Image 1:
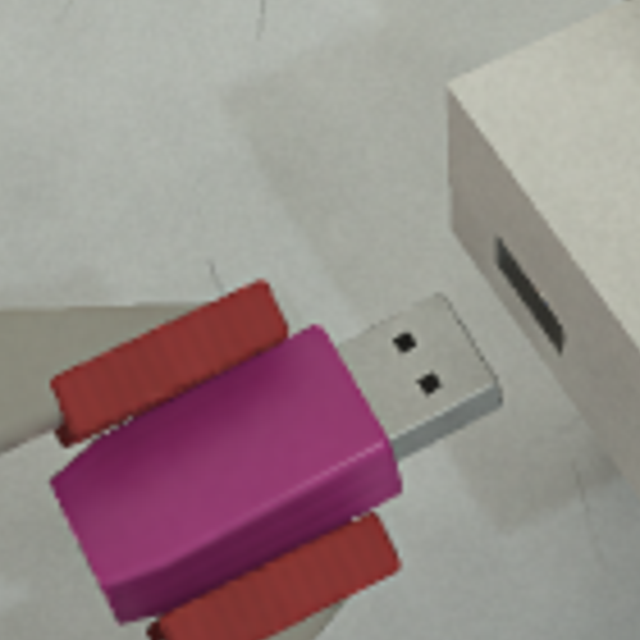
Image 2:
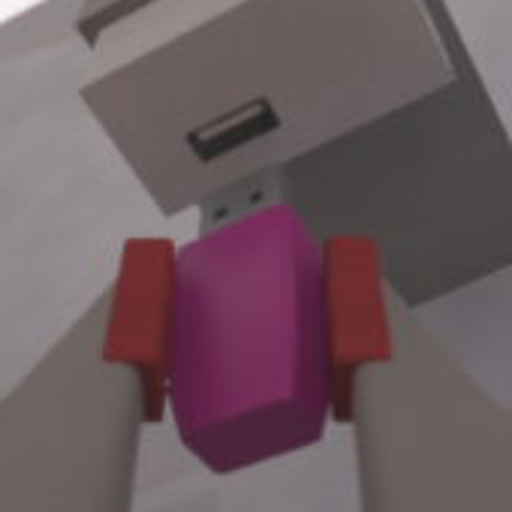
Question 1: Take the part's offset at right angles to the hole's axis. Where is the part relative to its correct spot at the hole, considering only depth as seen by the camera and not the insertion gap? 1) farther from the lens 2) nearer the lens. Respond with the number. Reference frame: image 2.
1
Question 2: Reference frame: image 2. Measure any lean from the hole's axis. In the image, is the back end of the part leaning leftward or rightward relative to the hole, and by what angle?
Rightward, 2°
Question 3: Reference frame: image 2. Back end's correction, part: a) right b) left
b
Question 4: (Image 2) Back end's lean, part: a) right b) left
a
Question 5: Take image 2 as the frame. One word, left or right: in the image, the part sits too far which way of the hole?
right
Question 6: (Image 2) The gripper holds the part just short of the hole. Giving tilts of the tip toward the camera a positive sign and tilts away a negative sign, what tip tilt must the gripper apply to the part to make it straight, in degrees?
-8°
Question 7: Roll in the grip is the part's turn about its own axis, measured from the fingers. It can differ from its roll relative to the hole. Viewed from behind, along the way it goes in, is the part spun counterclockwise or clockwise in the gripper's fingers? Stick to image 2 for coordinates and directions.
counterclockwise
